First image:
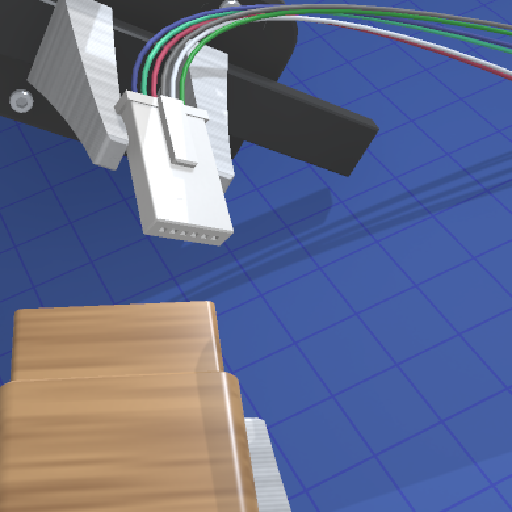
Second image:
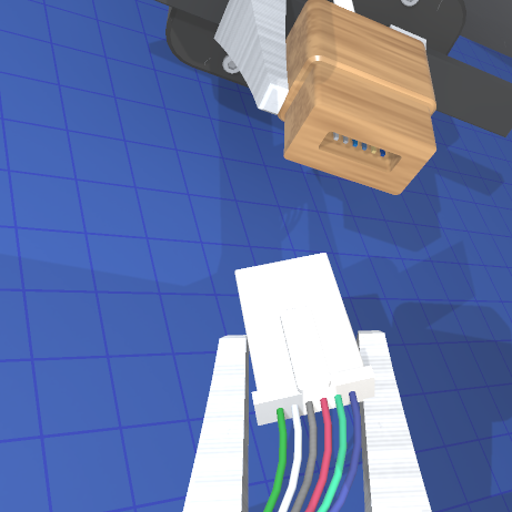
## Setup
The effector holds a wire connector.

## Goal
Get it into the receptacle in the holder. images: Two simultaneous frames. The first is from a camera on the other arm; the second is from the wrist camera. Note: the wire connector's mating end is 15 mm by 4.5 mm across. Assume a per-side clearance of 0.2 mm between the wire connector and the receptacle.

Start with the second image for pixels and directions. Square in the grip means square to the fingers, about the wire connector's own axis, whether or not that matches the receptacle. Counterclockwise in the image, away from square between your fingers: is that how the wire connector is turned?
Yes

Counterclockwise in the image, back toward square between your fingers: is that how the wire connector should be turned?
No

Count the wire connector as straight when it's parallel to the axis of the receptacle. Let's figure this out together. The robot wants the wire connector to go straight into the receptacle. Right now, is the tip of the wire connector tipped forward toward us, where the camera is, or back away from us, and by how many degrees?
Back away from us, 8 degrees.

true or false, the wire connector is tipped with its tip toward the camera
false

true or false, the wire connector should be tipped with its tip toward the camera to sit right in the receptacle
true

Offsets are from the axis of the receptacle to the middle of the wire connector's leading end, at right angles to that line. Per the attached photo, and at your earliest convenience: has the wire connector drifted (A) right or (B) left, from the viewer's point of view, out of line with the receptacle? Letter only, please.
B

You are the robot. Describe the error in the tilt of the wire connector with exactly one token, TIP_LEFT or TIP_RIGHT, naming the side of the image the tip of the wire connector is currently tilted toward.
TIP_LEFT

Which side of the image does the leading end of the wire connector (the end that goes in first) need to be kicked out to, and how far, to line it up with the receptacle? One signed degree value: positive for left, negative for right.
-12°

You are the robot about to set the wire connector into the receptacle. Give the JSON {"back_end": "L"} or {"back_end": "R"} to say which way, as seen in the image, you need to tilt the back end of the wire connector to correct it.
{"back_end": "L"}

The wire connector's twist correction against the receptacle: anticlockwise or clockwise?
The twist correction is clockwise.
